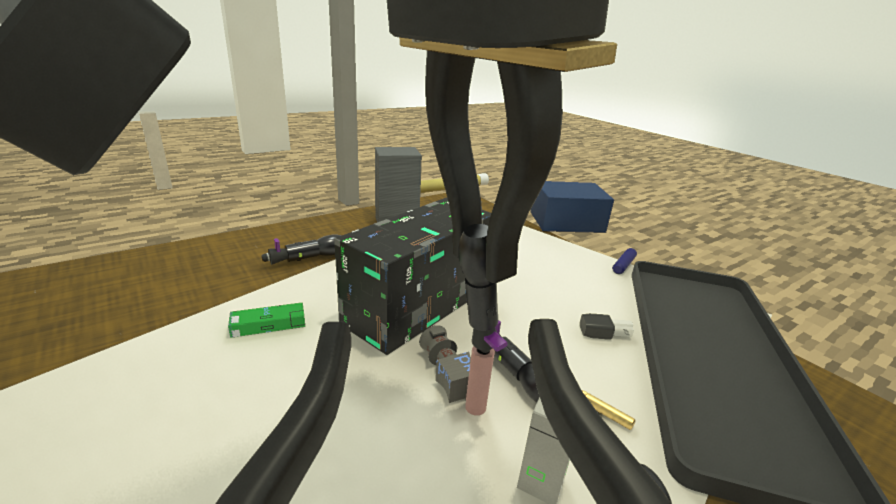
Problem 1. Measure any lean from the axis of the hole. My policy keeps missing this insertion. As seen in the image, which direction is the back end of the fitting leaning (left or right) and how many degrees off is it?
Left, 8 degrees

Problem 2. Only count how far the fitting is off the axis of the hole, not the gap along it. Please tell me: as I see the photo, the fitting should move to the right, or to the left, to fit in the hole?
To the left

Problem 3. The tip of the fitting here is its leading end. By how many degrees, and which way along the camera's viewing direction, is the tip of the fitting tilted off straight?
8° away from the camera
